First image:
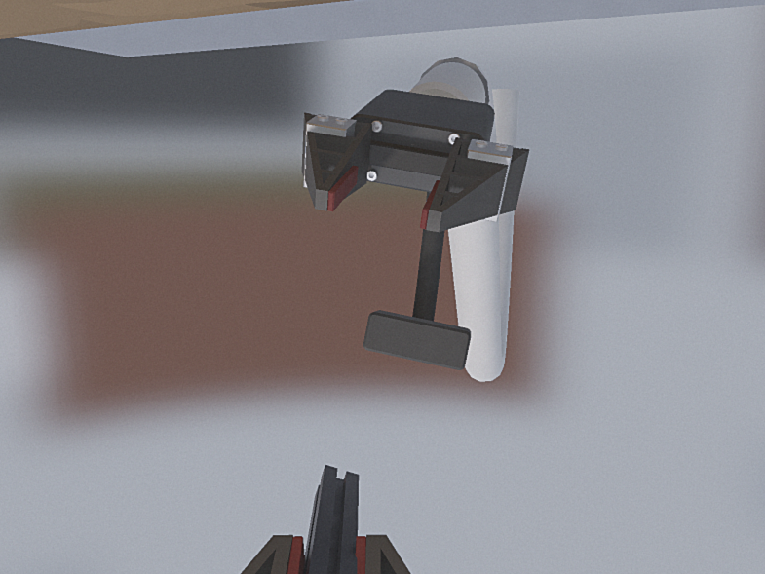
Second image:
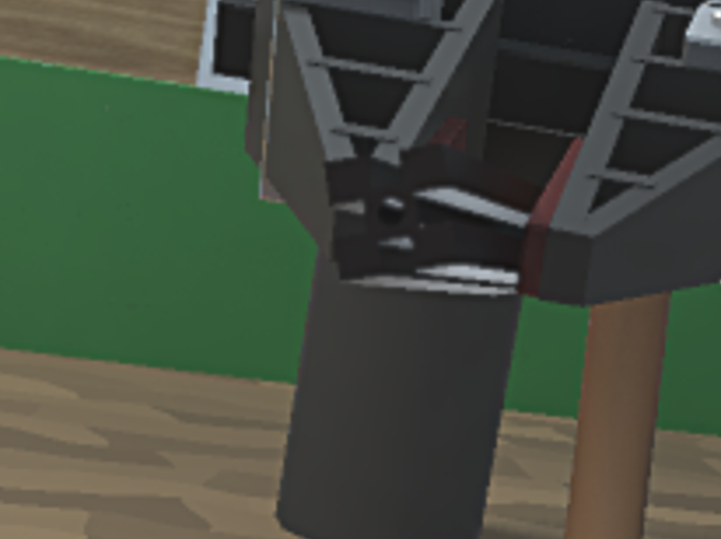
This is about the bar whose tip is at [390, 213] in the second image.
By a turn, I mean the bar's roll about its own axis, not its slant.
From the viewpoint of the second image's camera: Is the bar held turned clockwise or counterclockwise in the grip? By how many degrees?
counterclockwise, 18°
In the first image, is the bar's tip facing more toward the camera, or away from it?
away
